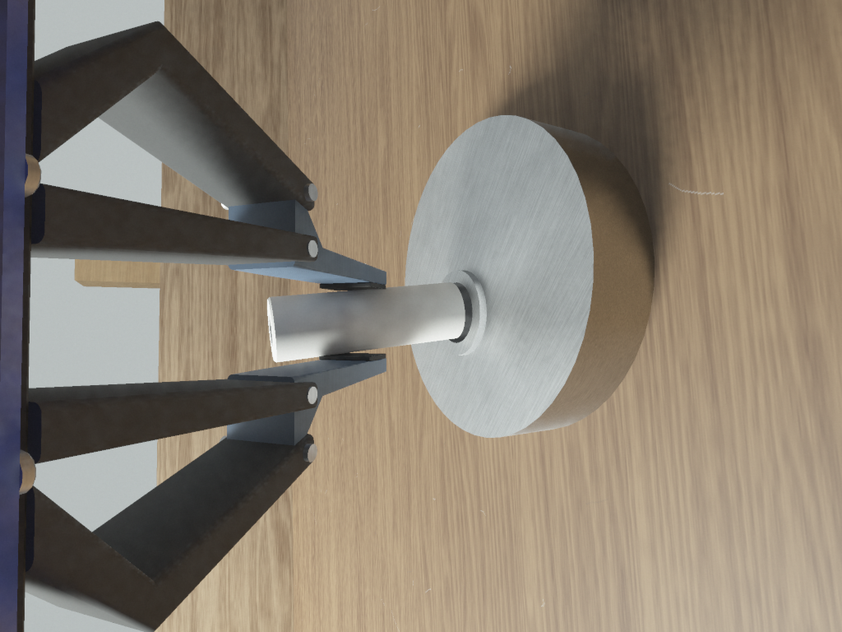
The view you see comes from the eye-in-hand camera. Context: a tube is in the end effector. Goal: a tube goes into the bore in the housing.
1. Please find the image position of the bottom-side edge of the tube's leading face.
(454, 338)
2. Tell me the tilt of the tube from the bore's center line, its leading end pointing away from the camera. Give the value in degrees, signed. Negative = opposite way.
-5
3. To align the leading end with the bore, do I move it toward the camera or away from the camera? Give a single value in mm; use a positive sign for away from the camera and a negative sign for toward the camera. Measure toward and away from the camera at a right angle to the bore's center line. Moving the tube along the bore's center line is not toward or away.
0.0
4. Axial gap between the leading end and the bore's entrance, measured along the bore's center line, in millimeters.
1.8 mm
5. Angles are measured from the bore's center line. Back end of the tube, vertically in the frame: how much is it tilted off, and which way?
6°, down
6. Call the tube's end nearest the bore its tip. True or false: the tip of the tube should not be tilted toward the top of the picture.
True
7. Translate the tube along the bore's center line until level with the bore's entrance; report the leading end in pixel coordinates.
(455, 310)
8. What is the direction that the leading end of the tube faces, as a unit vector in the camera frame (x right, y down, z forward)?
[0.92, -0.10, 0.37]
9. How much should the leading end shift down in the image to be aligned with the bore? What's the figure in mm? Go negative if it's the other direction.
1.0
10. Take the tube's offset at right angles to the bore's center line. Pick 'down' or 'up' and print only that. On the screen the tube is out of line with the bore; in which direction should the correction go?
down
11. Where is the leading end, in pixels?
(451, 310)
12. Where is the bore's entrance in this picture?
(455, 312)
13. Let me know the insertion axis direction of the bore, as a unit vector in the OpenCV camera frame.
[0.89, 0.01, 0.46]
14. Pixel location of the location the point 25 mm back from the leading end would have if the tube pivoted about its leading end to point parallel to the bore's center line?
(398, 309)
